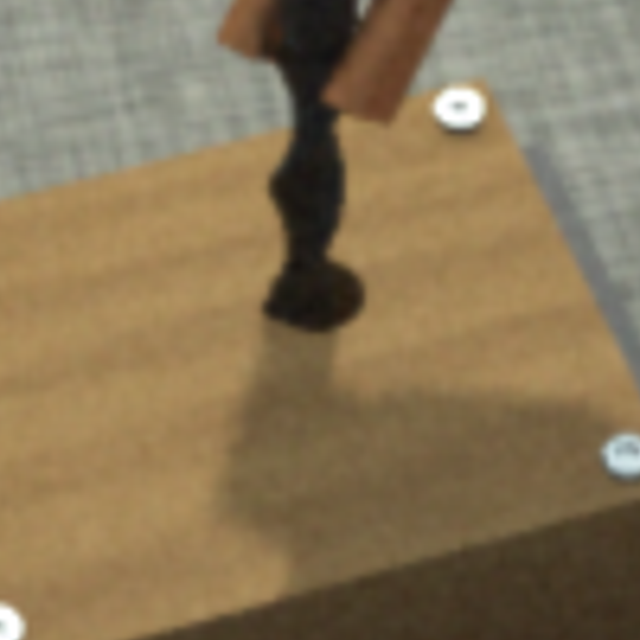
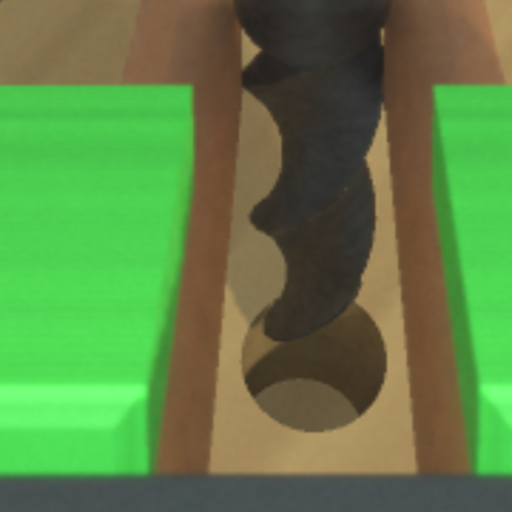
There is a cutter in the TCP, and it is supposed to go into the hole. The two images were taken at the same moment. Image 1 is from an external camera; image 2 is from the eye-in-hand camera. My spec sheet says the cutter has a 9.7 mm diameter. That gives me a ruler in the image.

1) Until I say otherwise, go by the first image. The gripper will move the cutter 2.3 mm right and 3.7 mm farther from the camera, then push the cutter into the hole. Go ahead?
No. Swing the cutter's tail end 2° left, pivoting on its lower end. Then make that move, and push it straight in.
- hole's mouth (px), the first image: (316, 294)
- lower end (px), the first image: (298, 311)
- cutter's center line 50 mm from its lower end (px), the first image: (314, 50)
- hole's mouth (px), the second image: (314, 359)
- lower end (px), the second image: (312, 304)
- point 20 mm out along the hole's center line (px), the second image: (327, 275)
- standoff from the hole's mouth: 1.3 mm
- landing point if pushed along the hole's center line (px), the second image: (311, 309)
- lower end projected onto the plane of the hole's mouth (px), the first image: (298, 317)
